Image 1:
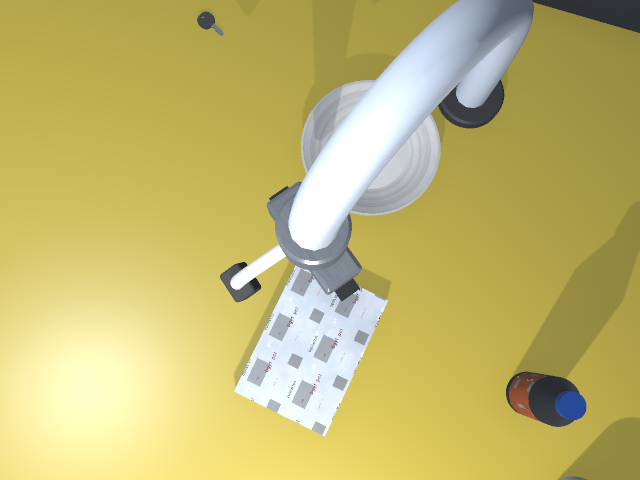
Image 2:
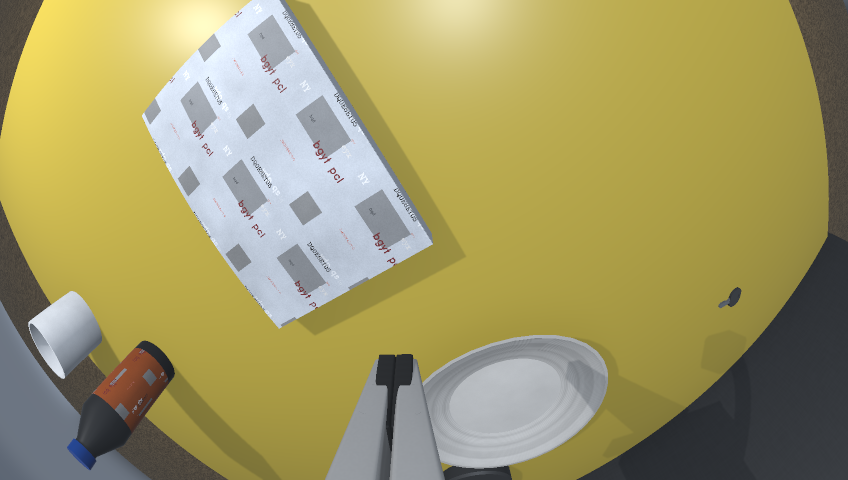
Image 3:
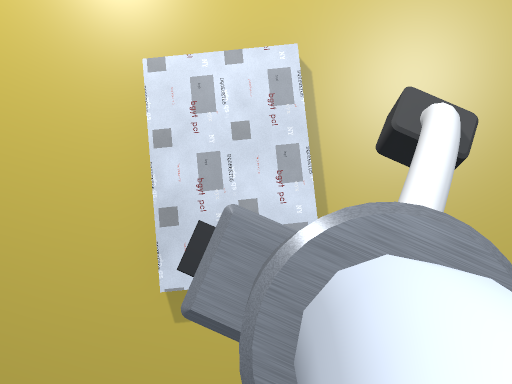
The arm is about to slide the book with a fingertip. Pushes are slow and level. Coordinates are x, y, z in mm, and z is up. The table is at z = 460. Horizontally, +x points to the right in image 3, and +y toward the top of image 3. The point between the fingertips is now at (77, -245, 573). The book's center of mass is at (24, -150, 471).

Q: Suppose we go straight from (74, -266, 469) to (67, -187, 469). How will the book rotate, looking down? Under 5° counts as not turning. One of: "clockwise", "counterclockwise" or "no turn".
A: counterclockwise

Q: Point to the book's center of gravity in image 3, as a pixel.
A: (231, 166)
